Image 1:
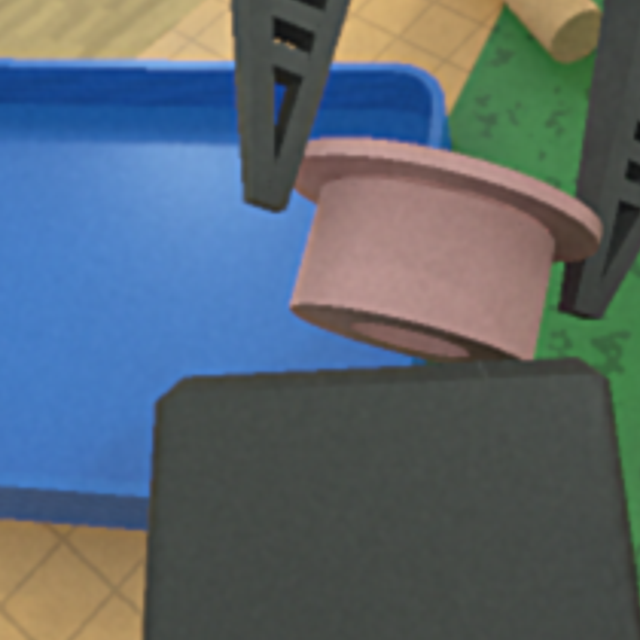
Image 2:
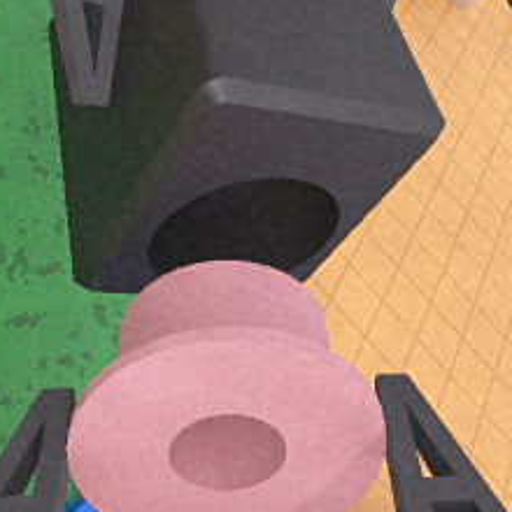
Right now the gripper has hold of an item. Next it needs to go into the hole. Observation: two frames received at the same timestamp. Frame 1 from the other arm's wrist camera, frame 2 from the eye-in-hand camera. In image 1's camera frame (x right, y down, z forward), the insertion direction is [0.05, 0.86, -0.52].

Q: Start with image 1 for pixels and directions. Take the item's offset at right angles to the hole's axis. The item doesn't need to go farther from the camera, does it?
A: No, it doesn't.

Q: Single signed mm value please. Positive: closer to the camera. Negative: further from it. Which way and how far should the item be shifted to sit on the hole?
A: 5.8

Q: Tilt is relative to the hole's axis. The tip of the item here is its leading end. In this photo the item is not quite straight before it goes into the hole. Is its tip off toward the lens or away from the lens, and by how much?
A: Away from the lens, 10°

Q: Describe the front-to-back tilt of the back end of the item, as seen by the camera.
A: Leaning toward the camera

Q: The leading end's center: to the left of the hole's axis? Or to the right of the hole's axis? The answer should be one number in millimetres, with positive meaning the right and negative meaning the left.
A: 3.9
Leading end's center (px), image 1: (408, 339)
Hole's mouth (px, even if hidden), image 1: (380, 442)
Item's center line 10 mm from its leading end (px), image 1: (427, 260)
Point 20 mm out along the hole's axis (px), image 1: (373, 271)
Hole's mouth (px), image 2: (245, 237)
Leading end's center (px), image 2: (223, 338)
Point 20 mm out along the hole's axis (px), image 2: (277, 364)
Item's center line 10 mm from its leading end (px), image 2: (225, 398)
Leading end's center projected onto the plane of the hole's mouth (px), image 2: (205, 256)
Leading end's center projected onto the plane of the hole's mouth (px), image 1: (415, 452)
